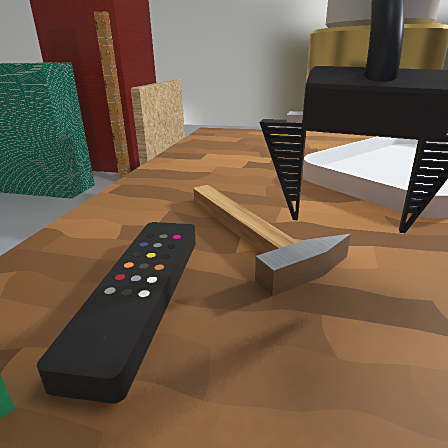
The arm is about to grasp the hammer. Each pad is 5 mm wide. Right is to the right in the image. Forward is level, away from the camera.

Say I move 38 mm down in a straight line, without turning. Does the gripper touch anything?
Yes.
